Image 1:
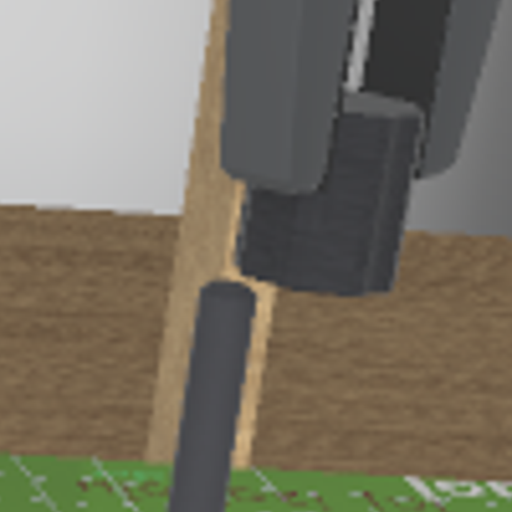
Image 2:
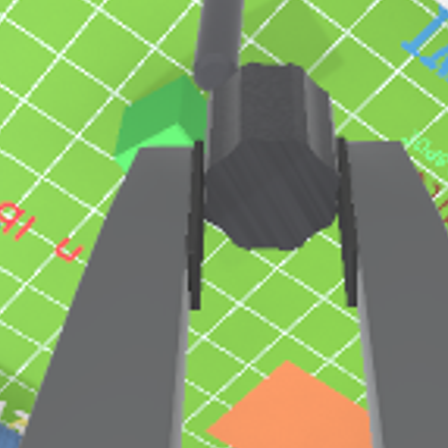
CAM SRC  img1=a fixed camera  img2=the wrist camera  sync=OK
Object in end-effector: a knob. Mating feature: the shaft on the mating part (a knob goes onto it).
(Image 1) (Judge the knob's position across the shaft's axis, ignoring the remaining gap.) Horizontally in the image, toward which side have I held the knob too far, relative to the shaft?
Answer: The right.
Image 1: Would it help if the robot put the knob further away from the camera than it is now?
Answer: No
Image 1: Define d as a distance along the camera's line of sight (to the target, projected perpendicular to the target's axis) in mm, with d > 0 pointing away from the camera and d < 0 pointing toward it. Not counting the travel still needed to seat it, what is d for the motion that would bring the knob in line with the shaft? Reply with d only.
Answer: -2.8
